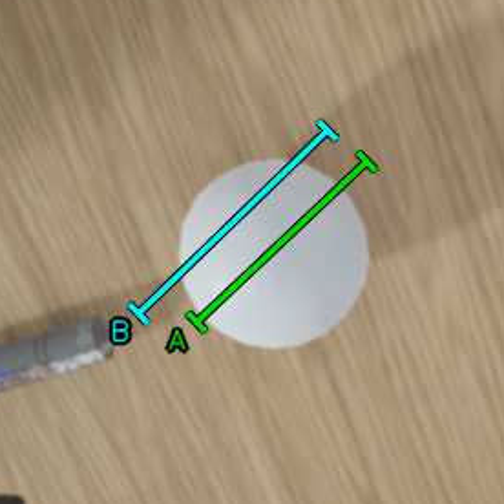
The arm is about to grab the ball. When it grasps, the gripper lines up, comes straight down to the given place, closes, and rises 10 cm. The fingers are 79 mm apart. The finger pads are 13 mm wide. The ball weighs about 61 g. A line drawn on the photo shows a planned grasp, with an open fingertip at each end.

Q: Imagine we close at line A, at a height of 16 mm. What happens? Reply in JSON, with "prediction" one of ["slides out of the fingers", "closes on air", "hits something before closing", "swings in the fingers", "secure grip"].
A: {"prediction": "secure grip"}
